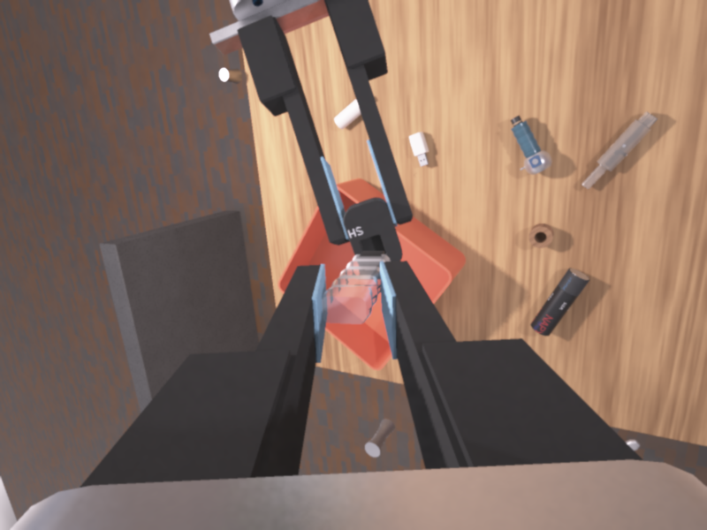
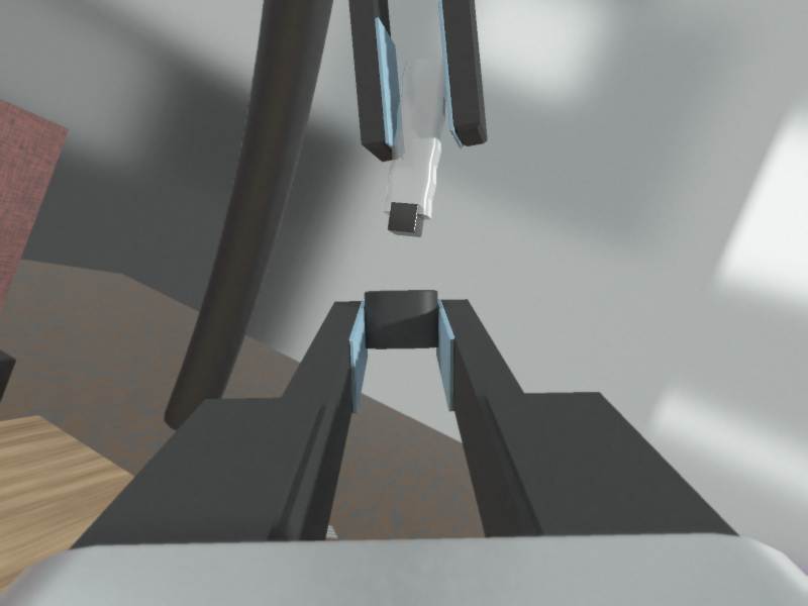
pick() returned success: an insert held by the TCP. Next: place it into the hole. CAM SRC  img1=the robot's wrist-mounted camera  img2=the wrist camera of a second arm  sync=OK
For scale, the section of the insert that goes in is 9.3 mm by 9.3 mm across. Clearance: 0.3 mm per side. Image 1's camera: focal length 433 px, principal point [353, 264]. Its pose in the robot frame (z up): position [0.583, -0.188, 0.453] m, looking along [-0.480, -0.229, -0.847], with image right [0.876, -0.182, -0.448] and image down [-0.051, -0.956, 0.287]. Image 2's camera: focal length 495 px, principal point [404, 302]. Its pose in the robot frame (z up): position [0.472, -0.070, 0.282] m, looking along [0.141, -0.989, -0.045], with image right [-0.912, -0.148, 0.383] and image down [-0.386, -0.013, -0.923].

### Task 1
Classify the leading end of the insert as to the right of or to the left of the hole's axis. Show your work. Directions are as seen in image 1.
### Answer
Tip at [374, 261], hole at [372, 247]
Gap along the axis ≈ 19.3 mm
Pushed straight in, it lands at [374, 251]
Its miss has a component of 1.6 px to the right
Scale that way ≈ 2.17 px/mm
Offset = 1.6 / 2.17 = 0.7 mm
Answer: right
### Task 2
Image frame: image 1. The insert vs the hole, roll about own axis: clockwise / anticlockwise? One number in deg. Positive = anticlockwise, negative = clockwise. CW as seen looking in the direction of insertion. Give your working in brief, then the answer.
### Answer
Across its tip, its midline runs from [363, 261] to [384, 261]
Matched to the hole, that would run from [364, 264] to [384, 258]
So it's rolled about 17° clockwise
Answer: -17
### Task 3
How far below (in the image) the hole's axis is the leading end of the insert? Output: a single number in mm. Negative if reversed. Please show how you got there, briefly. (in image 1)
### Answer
Tip at [374, 261], hole at [372, 247]
Gap along the axis ≈ 19.3 mm
Pushed straight in, it lands at [374, 251]
Its miss has a component of 3.8 px toward the bottom of the picture
Scale that way ≈ 2.12 px/mm
Offset = 3.8 / 2.12 = 1.8 mm
Answer: +1.8
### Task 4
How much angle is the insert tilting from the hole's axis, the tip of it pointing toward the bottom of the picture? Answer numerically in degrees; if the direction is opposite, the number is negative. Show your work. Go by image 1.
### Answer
Tip at [374, 261]
50 mm back along its center line: [347, 303]
If it were straight, that would be at [372, 299]
The difference has a component of 5.2 px toward the bottom of the picture
At about 3.08 px/mm, that's 5.2 / 3.08 = 1.7 mm
Its tail end leans asin(1.7 / 50) = 2° that way, so its tip points toward the top of the picture
Answer: -2
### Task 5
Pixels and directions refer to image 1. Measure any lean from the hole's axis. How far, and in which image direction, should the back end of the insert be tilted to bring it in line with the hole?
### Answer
9° to the right
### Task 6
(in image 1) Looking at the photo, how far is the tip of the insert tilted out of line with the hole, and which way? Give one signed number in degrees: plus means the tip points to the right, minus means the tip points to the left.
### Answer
9°
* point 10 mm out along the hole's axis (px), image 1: [372, 252]
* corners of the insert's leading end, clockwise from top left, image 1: [363, 251], [384, 251], [384, 271], [364, 271]
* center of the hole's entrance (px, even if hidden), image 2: [406, 292]
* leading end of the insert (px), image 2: [404, 233]
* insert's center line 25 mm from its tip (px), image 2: [415, 157]
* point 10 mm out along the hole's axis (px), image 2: [405, 261]
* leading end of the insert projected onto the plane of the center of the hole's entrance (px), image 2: [405, 292]
